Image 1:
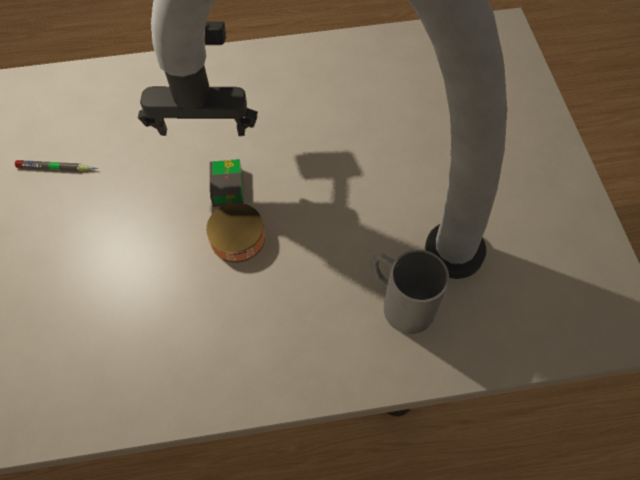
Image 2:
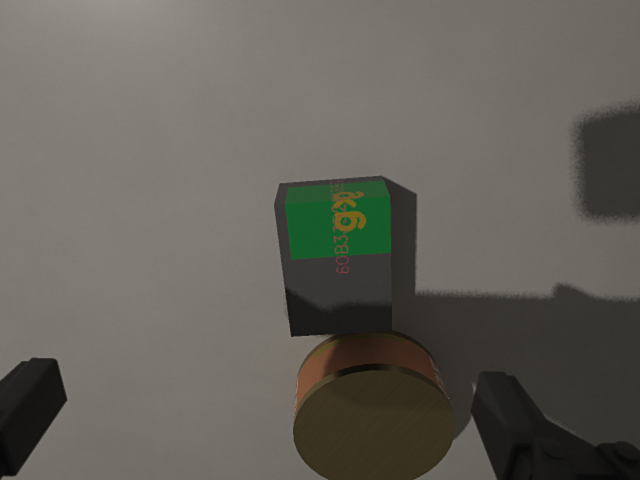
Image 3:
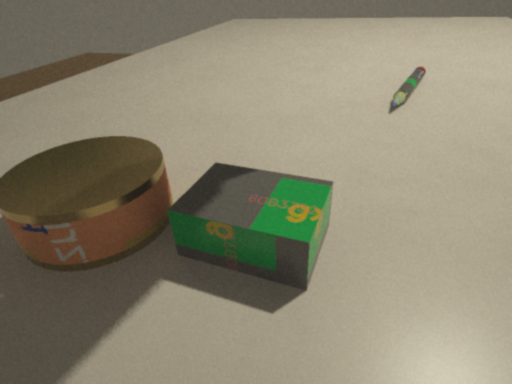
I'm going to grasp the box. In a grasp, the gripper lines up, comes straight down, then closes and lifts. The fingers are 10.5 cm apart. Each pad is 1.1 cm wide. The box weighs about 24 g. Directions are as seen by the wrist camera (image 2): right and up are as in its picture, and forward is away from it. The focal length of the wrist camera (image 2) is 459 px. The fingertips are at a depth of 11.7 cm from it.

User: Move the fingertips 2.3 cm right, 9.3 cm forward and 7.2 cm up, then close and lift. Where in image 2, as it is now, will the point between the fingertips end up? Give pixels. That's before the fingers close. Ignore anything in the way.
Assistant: (341, 163)

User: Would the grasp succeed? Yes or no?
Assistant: No

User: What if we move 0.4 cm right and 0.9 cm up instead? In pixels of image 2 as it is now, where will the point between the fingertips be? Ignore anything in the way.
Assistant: (287, 350)

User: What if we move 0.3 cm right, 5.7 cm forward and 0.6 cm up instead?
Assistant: (295, 321)
